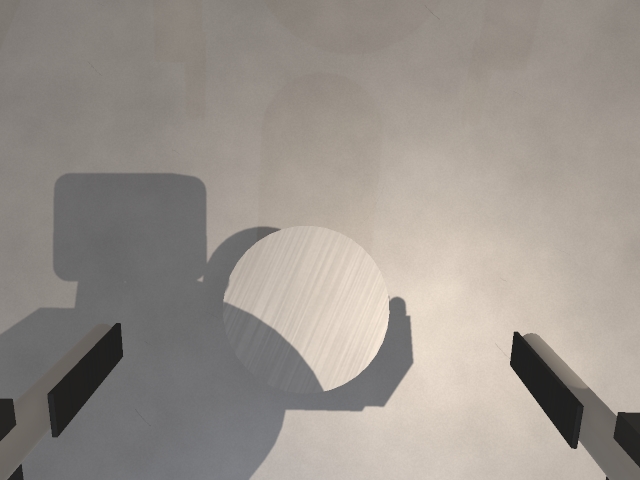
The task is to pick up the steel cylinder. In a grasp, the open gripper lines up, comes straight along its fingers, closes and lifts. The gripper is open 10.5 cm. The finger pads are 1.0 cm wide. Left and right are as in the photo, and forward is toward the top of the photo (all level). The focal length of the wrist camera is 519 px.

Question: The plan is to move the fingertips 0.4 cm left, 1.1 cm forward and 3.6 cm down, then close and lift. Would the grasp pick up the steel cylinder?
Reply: Yes
